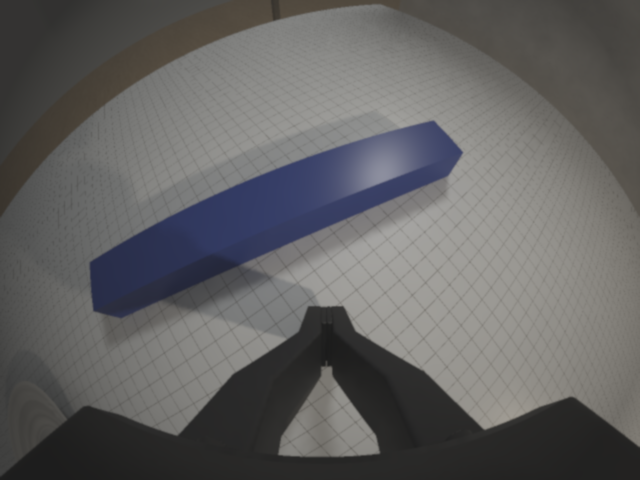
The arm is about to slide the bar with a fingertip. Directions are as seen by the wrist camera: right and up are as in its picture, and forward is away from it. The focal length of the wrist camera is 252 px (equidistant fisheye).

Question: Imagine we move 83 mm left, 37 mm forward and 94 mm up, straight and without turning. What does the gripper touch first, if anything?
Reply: The bar

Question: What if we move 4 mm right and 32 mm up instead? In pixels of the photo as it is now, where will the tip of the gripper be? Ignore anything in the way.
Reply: (335, 259)
